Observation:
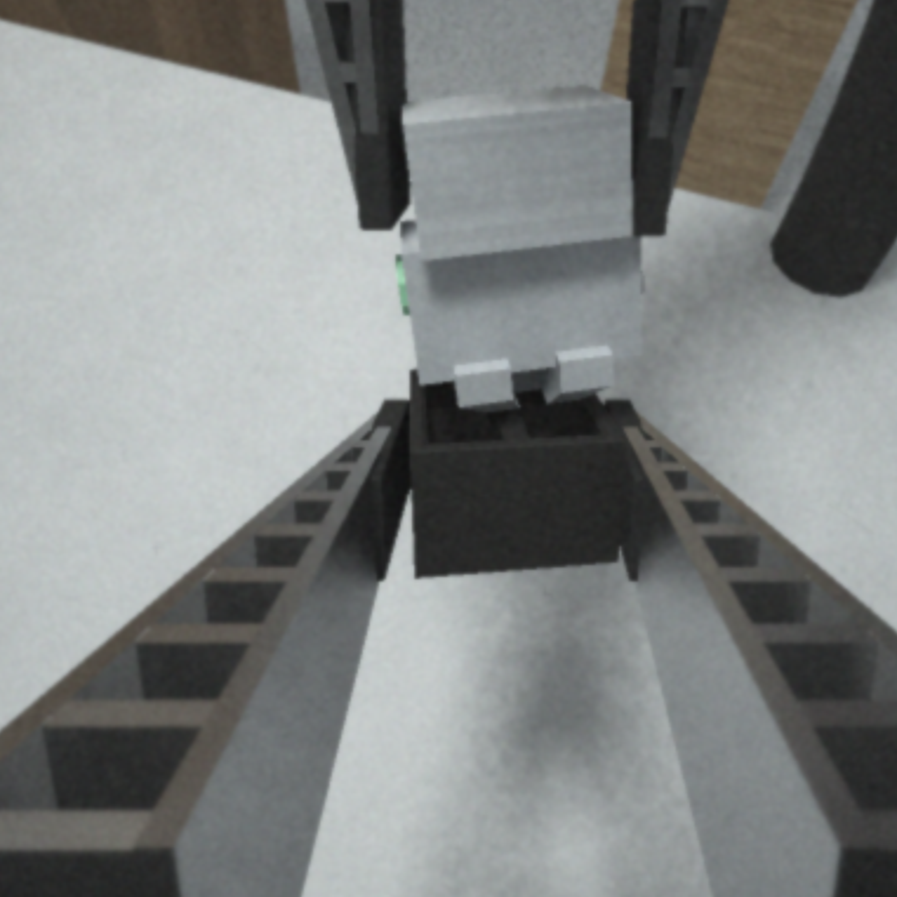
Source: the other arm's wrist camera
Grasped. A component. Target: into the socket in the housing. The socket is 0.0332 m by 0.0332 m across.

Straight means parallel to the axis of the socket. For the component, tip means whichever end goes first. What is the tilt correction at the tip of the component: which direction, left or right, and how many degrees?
Left, 5°
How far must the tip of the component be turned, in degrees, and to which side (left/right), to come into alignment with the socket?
5 degrees, left
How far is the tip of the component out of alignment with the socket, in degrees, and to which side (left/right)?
5 degrees, right
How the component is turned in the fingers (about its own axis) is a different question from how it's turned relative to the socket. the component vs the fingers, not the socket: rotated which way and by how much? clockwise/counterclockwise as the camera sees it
counterclockwise, 10°
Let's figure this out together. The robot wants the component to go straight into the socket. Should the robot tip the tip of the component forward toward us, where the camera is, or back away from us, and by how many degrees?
Forward toward us, 6 degrees.
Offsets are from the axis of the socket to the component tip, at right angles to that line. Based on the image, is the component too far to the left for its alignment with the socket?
No
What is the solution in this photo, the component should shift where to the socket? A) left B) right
A
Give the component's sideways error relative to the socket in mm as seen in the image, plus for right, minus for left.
+4.1 mm
